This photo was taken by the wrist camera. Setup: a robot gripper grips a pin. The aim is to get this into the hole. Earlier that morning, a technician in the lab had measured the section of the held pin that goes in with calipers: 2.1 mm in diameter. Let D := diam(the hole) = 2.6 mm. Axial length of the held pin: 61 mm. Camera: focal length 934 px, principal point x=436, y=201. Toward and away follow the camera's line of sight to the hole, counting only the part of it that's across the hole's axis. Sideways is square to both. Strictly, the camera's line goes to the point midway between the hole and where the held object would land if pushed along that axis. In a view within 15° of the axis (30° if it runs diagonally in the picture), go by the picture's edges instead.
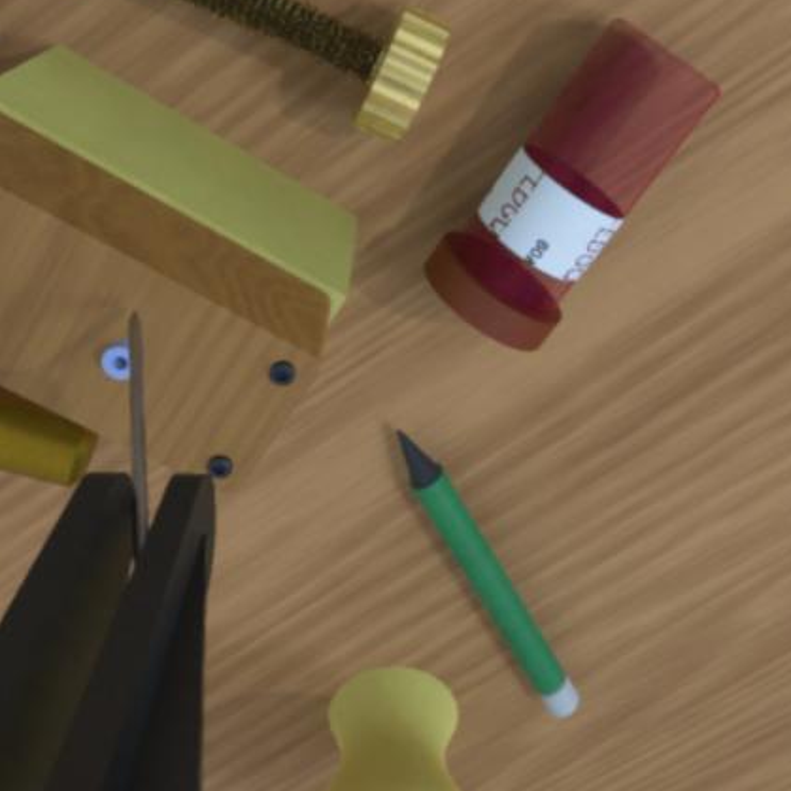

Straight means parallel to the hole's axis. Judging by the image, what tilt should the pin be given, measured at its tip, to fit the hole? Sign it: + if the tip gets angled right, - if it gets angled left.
19°
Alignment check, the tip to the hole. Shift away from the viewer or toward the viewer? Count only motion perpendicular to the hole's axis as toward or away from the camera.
away
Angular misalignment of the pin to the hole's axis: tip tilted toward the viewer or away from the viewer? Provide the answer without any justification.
toward
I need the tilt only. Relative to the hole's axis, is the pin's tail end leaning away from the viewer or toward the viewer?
away
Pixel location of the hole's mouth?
x=120, y=363
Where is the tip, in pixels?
x=134, y=310
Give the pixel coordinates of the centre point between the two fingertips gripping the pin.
x=160, y=501
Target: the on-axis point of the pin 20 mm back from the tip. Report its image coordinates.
x=136, y=394
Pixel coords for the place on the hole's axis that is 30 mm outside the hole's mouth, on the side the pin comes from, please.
x=57, y=473
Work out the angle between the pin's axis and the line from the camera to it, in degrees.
38°
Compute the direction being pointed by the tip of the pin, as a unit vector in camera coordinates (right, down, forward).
[-0.28, -0.53, 0.80]
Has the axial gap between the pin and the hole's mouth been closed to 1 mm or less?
yes
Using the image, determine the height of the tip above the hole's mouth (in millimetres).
0.2 mm
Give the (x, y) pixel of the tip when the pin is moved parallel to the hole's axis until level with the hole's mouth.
x=134, y=310
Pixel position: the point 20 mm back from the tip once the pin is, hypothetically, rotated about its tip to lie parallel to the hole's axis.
x=96, y=373
